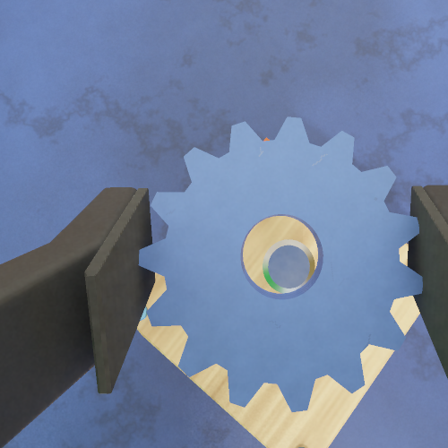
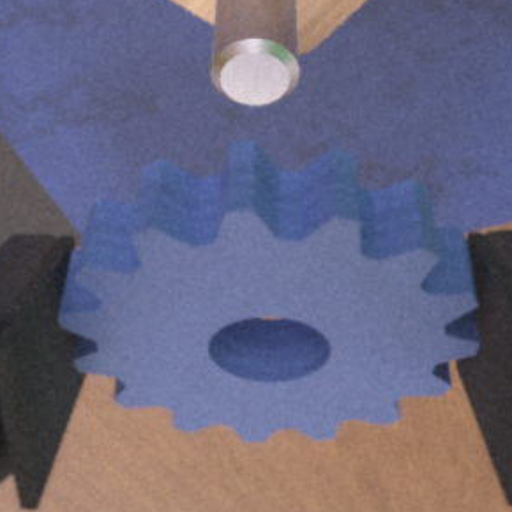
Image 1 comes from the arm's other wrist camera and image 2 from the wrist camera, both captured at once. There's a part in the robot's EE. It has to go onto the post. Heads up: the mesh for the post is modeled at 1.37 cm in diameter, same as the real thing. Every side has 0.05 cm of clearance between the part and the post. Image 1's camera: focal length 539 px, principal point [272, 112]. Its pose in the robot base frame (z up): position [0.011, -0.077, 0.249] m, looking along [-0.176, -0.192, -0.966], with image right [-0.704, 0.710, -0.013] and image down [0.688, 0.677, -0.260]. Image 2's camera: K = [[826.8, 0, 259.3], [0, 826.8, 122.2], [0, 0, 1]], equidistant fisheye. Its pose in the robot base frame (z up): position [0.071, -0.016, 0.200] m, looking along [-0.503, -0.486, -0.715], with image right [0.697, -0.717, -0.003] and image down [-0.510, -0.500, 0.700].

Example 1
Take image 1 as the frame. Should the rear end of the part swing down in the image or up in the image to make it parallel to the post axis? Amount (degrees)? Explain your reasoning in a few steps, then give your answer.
Leading end at [280, 254]
10 mm back along its center line: [281, 256]
If it were straight, that would be at [280, 253]
The difference has a component of 2.5 px down in the image
At about 5.87 px/mm, that's 2.5 / 5.87 = 0.4 mm
Its rear end leans asin(0.4 / 10) = 2° that way, so its leading end points up in the image
=> Up, 2°
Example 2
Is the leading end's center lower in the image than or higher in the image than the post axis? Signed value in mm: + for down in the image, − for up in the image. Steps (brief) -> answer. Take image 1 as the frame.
Leading end at [280, 254], post at [288, 266]
Gap along the axis ≈ 36.0 mm
Pushed straight on, it lands at [280, 255]
Its miss has a component of 11.6 px up in the image
Scale that way ≈ 4.02 px/mm
Offset = 11.6 / 4.02 = 2.9 mm
=> -2.9
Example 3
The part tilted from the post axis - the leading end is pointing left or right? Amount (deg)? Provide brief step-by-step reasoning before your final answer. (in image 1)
Leading end at [280, 254]
10 mm back along its center line: [281, 256]
If it were straight, that would be at [280, 253]
The difference has a component of 1.3 px right
At about 5.68 px/mm, that's 1.3 / 5.68 = 0.2 mm
Its rear end leans asin(0.2 / 10) = 1° that way, so its leading end points left
=> Left, 1°
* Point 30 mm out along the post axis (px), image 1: [291, 268]
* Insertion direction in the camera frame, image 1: [0.01, 0.26, 0.97]
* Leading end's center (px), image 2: [270, 286]
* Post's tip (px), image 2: [255, 79]
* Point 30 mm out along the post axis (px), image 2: [253, 234]
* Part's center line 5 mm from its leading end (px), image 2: [270, 318]
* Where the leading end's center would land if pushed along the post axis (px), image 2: [269, 93]
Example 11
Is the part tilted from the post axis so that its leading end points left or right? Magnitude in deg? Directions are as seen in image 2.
Right, 1°
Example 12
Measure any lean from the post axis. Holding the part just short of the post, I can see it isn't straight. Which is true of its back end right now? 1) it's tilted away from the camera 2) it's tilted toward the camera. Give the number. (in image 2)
2
